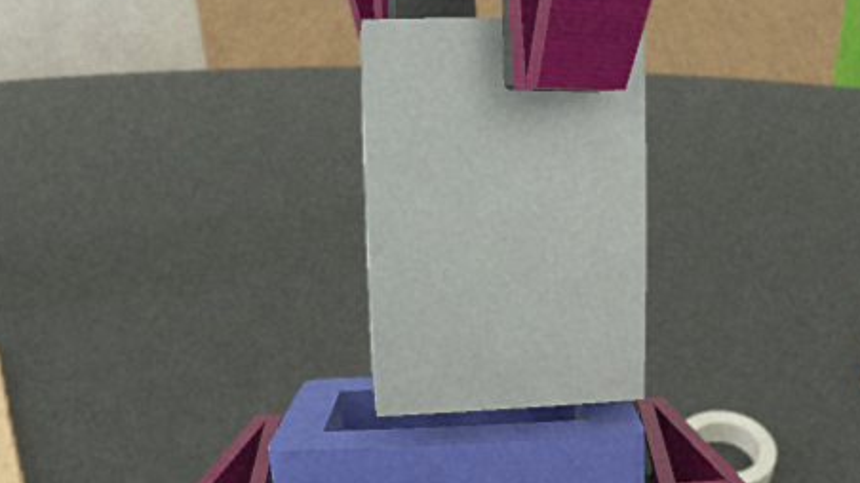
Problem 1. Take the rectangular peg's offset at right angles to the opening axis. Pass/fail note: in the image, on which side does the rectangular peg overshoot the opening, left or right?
Right
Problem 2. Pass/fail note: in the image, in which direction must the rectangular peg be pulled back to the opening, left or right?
Left
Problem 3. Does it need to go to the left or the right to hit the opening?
left
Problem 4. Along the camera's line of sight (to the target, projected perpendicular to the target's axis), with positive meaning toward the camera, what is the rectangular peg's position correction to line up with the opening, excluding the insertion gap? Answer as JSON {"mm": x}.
{"mm": -4.4}
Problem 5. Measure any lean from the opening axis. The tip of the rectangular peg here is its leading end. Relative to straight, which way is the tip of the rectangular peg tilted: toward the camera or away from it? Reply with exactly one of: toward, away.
toward
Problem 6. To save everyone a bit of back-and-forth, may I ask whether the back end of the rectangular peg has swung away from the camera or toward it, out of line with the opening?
Away
